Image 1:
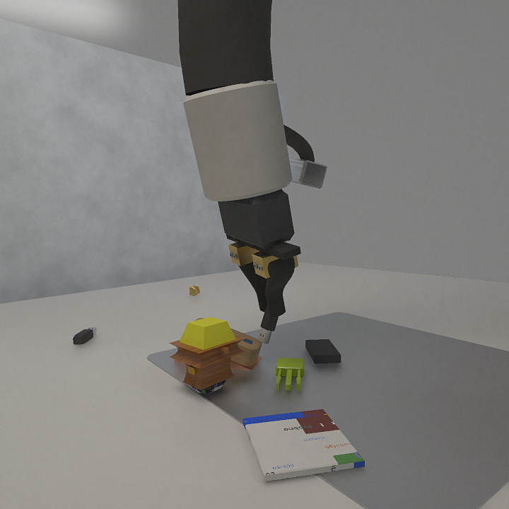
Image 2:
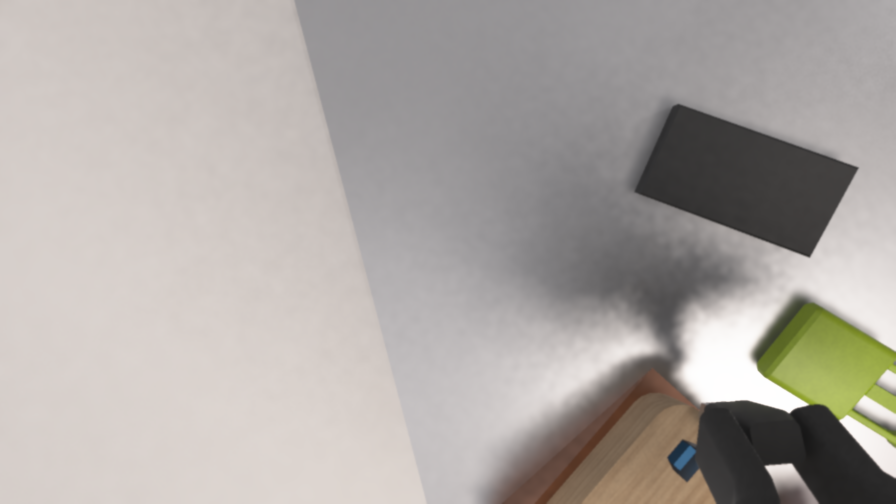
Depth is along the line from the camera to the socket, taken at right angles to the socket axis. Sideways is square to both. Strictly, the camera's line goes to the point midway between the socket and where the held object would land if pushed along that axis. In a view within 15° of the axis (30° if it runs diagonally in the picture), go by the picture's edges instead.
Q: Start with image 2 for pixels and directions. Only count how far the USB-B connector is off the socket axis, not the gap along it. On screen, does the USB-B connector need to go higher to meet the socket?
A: No
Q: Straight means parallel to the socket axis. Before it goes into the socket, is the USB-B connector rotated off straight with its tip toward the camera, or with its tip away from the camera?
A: It's rotated with its tip away from the camera.
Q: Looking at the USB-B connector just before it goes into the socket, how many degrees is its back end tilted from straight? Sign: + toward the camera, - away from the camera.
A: +13°
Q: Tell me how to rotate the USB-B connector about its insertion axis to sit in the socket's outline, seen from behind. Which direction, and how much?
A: Counterclockwise, 41 degrees
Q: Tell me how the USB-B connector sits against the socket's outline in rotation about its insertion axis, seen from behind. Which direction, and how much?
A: Clockwise, 41 degrees
